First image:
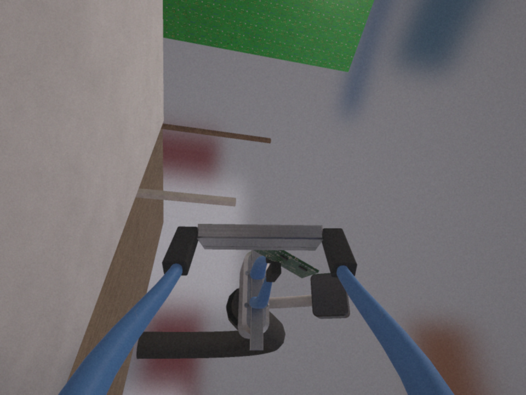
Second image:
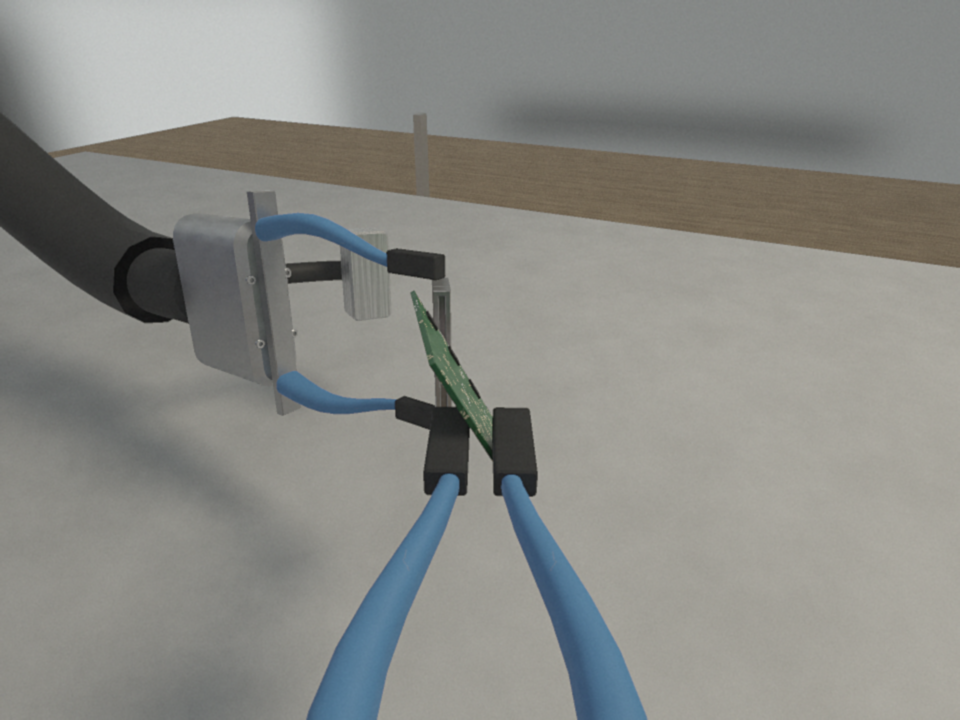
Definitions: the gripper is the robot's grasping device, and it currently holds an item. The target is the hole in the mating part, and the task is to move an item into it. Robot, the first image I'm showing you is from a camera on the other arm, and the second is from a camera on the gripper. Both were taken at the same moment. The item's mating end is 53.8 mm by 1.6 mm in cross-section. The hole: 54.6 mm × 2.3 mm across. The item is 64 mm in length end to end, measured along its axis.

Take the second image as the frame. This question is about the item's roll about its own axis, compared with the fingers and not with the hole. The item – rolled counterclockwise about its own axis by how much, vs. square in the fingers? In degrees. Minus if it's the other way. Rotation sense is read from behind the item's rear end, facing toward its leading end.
29
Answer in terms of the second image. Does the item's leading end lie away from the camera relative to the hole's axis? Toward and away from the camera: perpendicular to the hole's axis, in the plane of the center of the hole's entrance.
no
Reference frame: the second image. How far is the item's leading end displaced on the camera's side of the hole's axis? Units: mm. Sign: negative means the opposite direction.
11.9
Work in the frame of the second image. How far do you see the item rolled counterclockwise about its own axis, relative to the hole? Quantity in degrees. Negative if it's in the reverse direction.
29
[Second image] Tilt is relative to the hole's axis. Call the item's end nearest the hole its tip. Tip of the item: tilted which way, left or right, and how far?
5° to the left
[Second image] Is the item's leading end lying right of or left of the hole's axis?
right
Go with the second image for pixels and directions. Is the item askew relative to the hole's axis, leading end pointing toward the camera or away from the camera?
toward
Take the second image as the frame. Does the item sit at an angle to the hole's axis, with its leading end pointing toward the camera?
yes
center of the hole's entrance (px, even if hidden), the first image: (260, 243)
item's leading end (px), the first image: (279, 249)
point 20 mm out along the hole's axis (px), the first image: (259, 252)
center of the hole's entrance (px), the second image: (443, 364)
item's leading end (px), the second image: (452, 355)
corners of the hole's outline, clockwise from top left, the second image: (438, 296), (444, 296), (447, 426), (441, 426)
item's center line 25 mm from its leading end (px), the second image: (463, 385)
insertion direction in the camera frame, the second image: [-0.10, -0.35, 0.93]
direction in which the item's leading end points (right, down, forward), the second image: [-0.18, -0.37, 0.91]
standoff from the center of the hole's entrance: 23.2 mm
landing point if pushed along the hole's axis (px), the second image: (449, 334)
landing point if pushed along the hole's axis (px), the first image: (282, 239)
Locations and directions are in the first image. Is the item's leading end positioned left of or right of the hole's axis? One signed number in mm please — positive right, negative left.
12.2
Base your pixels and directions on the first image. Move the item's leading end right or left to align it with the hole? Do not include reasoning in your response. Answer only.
left
